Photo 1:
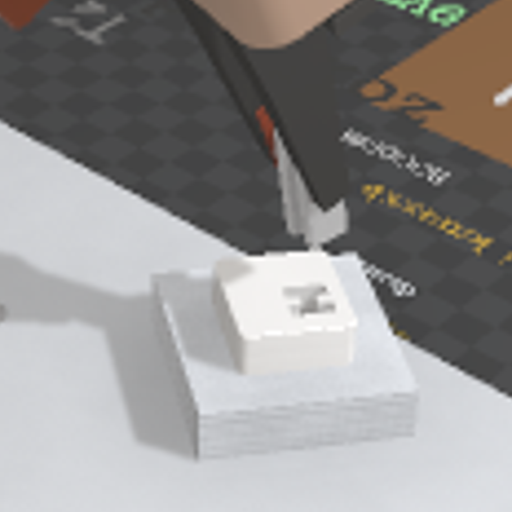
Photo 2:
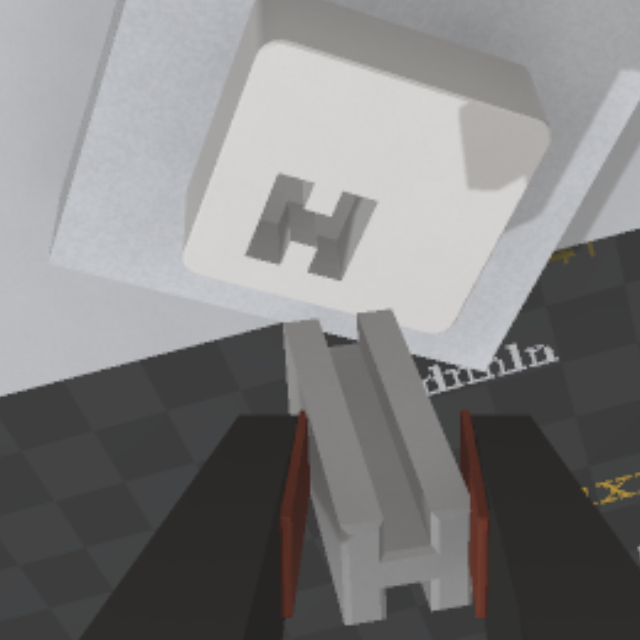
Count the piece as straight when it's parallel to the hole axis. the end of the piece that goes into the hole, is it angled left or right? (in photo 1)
right
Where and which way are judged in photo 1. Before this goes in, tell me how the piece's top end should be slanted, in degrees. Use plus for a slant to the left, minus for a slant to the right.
-10°
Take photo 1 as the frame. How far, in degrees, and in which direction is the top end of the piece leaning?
10° to the left
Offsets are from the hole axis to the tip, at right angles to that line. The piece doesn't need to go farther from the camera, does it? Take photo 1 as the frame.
No, it doesn't.
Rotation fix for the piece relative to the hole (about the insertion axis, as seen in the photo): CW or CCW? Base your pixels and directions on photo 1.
CW
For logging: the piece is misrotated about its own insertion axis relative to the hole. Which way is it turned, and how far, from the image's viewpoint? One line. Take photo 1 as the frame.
counterclockwise 22 degrees
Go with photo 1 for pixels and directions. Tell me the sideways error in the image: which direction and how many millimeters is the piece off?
Right, 1.2 mm
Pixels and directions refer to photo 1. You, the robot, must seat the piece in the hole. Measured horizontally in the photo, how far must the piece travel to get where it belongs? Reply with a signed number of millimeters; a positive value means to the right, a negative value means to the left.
-1.2 mm
